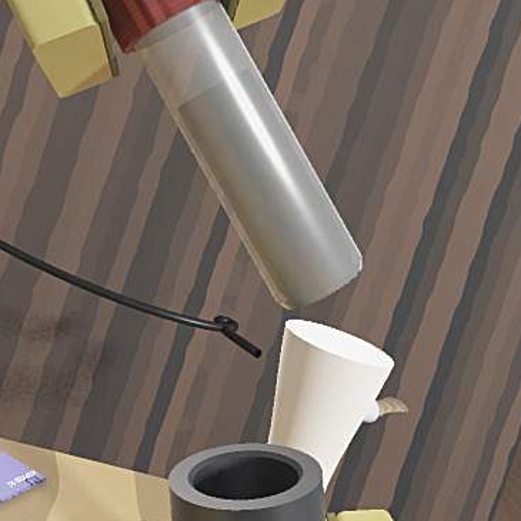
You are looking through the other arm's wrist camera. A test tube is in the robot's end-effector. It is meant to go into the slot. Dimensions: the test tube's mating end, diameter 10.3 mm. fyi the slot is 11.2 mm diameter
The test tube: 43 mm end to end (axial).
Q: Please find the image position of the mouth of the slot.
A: x=245, y=473
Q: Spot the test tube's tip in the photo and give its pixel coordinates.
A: x=322, y=285
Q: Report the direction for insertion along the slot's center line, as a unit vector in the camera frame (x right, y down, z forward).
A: [0.07, 1.00, 0.00]
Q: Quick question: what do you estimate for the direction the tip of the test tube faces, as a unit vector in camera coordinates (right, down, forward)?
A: [0.49, 0.87, 0.00]
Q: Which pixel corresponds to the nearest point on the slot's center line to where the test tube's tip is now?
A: x=233, y=293
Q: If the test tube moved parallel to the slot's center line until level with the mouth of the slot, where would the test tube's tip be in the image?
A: x=334, y=462
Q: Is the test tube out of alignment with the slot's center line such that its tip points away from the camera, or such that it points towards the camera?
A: Away
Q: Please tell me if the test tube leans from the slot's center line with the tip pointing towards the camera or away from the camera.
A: Away
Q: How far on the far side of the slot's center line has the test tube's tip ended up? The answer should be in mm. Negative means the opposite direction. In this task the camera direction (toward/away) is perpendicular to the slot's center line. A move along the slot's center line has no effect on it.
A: 2
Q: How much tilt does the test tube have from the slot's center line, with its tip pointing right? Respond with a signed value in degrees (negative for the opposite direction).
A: 25
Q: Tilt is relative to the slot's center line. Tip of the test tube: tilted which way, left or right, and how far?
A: 25° to the right
